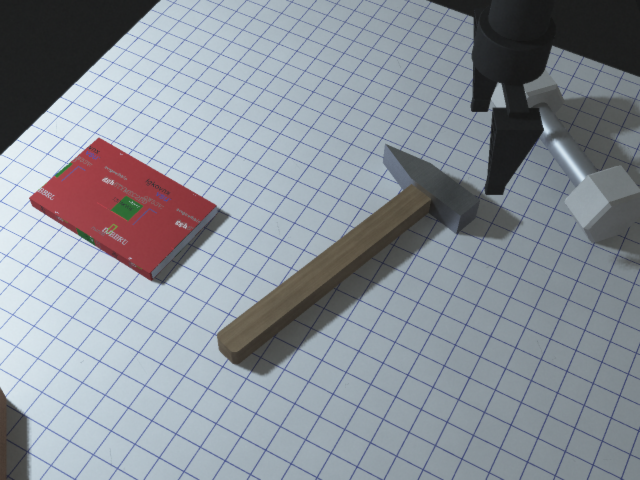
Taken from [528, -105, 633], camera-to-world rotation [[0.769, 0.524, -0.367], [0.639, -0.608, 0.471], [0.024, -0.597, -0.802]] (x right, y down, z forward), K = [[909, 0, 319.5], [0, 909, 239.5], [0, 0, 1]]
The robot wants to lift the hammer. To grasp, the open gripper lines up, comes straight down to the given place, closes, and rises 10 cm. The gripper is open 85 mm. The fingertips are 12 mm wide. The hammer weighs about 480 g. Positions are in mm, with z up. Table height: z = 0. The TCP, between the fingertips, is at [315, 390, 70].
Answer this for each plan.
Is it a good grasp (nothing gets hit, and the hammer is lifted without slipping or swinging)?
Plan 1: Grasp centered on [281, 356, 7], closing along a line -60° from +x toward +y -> Yes.
